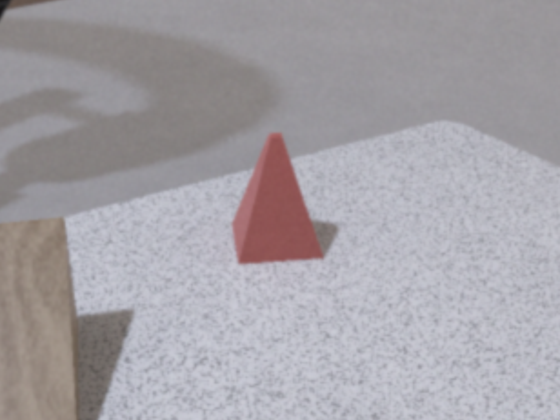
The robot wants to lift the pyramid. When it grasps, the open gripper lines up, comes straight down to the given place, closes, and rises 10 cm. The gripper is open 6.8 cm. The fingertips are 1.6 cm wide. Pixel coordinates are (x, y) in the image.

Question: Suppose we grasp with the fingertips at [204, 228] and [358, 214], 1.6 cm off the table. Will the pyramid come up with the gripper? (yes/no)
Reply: yes
